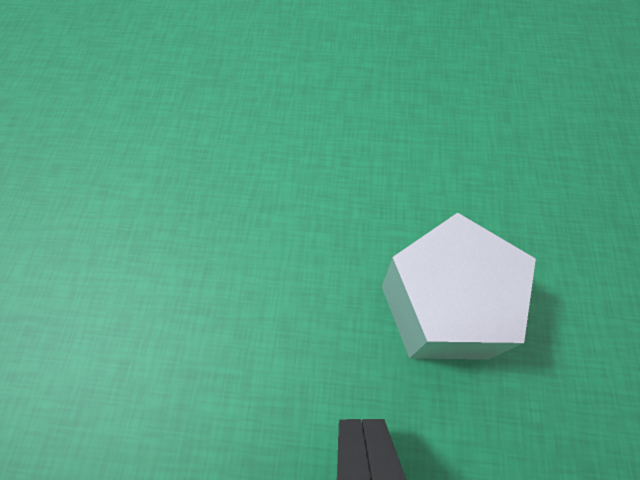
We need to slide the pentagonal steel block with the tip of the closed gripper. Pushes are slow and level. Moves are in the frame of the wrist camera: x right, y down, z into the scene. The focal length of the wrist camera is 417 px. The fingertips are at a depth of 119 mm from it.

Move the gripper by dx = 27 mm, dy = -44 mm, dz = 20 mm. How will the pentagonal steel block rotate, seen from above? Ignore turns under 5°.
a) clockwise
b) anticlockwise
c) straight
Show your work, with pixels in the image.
The push goes from (361, 435) to (436, 274).
In the image, it goes mostly up.
The center of mass is at (453, 294).
The push's line passes left of the center of mass.
Pushing up, left of the center of mass, turns it clockwise.
Answer: a
